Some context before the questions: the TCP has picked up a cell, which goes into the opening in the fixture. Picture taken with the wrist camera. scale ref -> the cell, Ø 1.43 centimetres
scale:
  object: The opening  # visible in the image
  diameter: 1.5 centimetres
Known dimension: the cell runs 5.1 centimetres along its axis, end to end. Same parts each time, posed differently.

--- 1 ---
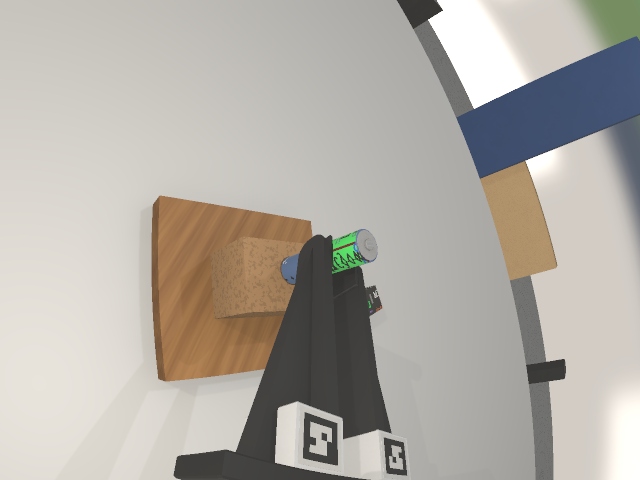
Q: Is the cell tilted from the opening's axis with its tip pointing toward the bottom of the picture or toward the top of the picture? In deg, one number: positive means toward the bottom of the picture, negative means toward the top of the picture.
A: 0
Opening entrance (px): [291, 270]
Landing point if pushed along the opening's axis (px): [291, 270]

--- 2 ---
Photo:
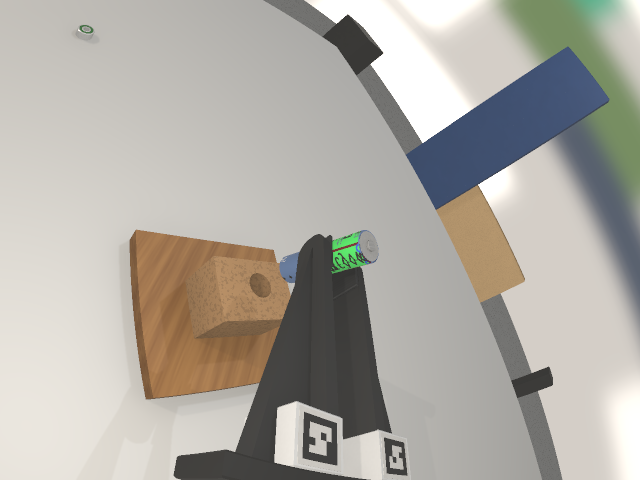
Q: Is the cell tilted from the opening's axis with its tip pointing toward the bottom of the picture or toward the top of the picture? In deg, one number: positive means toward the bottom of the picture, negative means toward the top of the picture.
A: -11
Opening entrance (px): [260, 285]
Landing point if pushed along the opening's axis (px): [259, 288]

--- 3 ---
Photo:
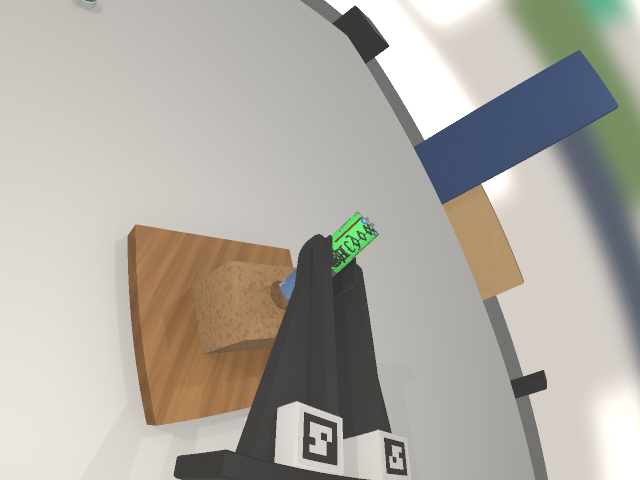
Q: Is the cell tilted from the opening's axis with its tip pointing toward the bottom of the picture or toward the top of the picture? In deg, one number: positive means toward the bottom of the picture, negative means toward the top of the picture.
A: +16
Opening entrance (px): [282, 295]
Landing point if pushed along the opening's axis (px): [281, 298]

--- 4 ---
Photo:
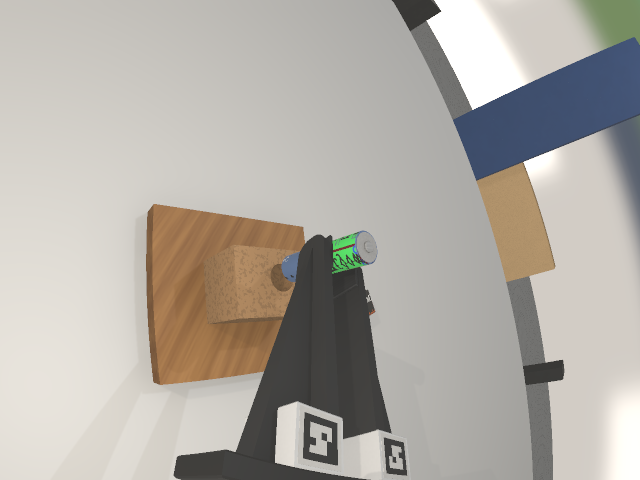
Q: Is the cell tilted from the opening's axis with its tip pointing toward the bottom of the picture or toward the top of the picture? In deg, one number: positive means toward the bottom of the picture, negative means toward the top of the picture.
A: -2
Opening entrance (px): [282, 277]
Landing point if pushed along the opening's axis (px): [283, 271]

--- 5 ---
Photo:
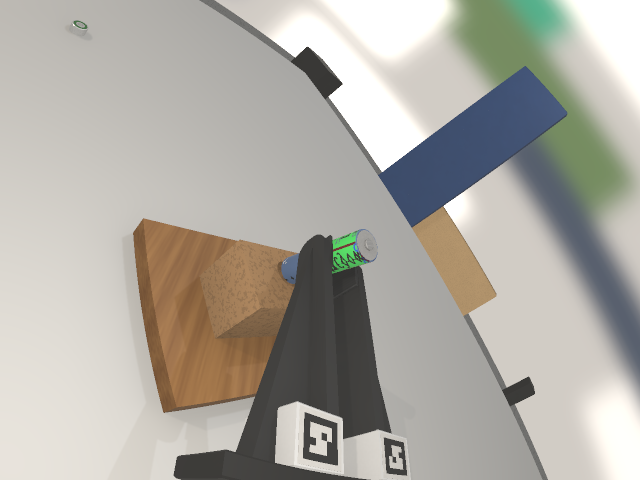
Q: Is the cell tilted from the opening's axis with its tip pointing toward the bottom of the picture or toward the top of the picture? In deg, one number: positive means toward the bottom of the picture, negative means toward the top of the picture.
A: -11
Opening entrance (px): [288, 273]
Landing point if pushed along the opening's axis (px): [288, 273]

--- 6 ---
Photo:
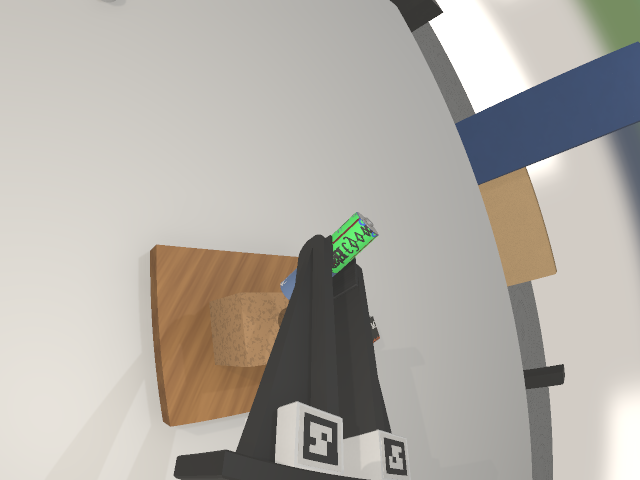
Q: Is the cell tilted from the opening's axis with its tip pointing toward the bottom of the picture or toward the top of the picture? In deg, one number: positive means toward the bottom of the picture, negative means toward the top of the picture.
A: +27
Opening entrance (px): [289, 321]
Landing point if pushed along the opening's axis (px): [273, 298]

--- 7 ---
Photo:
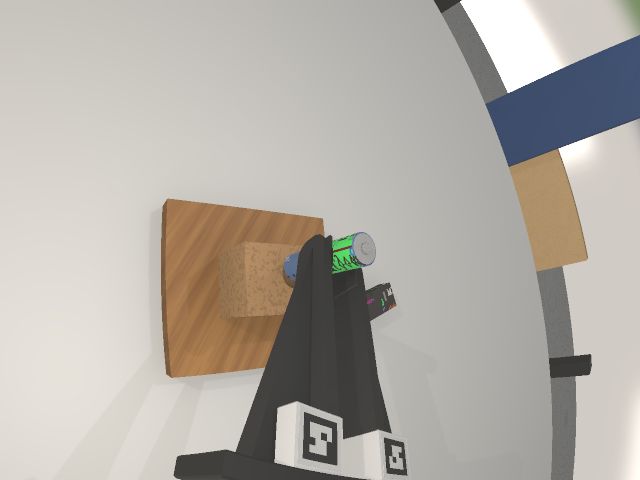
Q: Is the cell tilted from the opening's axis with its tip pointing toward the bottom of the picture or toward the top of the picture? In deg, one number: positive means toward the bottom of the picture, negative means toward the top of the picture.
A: -1
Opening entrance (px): [294, 274]
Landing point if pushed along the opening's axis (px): [294, 267]

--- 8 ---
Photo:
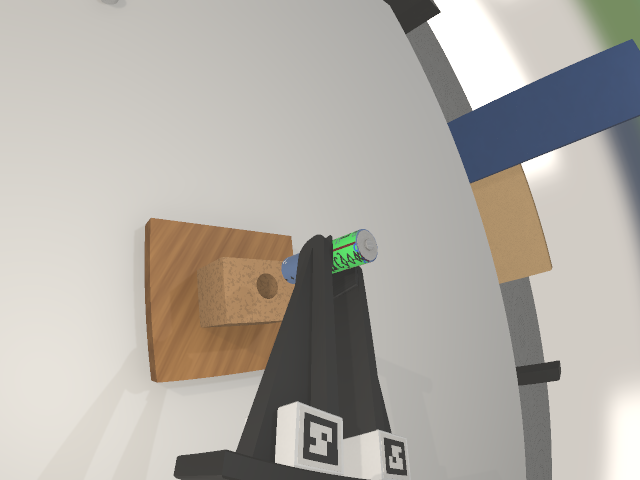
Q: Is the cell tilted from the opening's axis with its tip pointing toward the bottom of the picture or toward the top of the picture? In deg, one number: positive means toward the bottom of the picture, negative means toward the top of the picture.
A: 0
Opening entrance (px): [267, 286]
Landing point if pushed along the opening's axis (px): [263, 280]
